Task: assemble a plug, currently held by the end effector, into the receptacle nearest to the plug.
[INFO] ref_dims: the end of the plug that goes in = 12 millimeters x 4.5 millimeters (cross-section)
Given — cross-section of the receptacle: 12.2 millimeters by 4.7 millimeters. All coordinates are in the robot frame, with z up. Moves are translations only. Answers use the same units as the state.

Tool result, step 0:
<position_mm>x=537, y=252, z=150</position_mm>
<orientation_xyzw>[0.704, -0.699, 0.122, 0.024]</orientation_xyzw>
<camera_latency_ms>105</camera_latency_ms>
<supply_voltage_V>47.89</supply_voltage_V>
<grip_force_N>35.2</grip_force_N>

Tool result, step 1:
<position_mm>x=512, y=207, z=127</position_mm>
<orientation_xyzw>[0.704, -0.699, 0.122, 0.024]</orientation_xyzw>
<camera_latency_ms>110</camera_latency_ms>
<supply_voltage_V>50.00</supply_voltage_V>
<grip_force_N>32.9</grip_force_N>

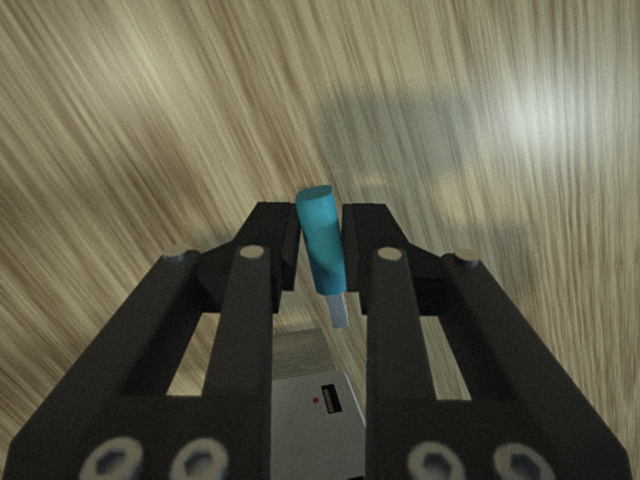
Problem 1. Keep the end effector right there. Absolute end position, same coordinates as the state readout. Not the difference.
x=512, y=207, z=127

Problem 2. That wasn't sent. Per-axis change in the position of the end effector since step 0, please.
x=-25, y=-45, z=-23

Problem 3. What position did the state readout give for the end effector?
x=512, y=207, z=127
